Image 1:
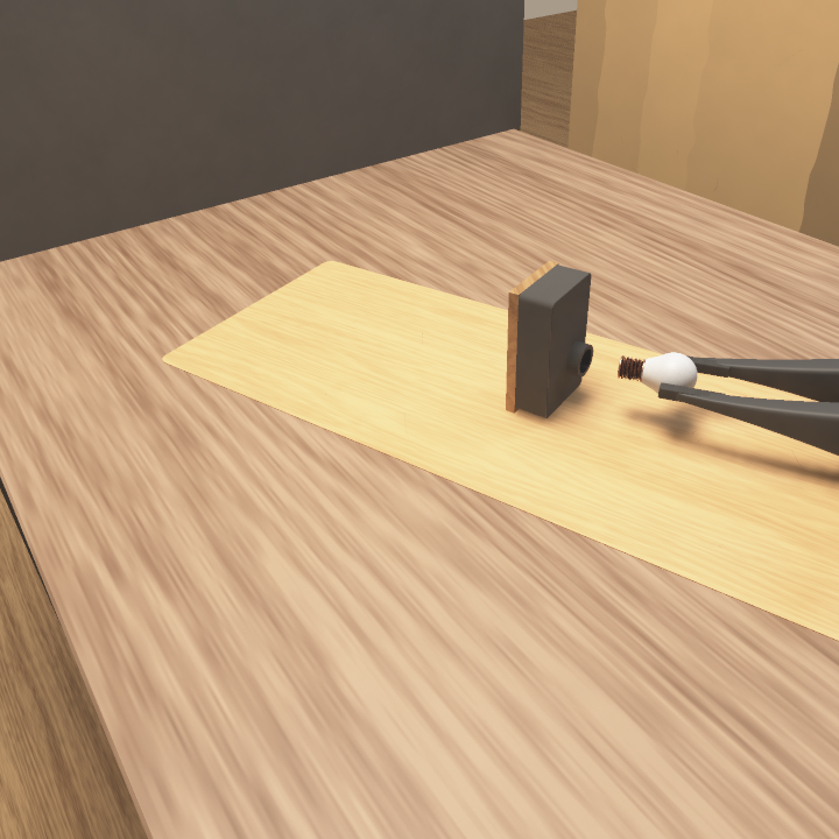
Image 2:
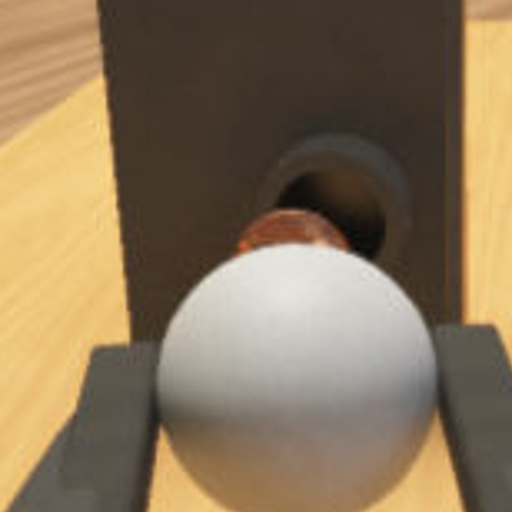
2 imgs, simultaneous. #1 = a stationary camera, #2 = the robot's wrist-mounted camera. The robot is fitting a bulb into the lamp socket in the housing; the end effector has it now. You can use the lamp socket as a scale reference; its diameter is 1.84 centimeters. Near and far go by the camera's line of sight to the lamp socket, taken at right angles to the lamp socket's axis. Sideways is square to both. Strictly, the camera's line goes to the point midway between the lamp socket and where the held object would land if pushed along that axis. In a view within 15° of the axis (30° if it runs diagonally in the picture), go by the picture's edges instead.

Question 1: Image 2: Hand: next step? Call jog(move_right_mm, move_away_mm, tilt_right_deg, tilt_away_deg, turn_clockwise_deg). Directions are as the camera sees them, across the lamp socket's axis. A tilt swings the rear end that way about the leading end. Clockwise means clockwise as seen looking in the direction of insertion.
jog(2.0, 3.3, -12, 7, 0)
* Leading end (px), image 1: (619, 366)
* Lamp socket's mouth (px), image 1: (585, 361)
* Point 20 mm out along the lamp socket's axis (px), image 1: (611, 368)
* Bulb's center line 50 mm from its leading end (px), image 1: (692, 379)
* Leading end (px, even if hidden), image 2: (291, 264)
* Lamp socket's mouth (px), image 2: (328, 225)
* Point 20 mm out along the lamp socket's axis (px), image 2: (302, 273)
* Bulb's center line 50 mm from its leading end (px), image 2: (300, 444)
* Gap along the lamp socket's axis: 26 mm
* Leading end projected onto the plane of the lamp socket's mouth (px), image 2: (327, 202)
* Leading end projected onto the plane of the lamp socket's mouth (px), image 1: (586, 356)

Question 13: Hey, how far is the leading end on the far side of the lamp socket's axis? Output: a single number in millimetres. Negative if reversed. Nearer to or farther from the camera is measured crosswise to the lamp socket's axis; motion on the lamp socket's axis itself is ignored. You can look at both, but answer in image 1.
-2

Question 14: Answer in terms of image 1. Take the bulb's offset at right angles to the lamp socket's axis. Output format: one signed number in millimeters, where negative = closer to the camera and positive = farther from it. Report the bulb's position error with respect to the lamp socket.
-2
